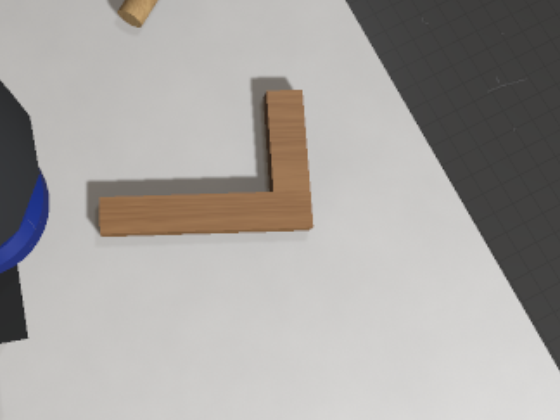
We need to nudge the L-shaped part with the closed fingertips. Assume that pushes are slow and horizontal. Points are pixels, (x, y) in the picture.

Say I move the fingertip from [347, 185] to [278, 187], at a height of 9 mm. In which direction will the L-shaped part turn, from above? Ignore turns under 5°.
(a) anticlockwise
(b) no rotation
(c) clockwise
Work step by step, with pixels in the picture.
In the picture, it goes mostly left.
The center of mass is at [232, 189].
The push's line passes through the center of mass.
Pushing left, through the center of mass, slides it with almost no turn.
Answer: b
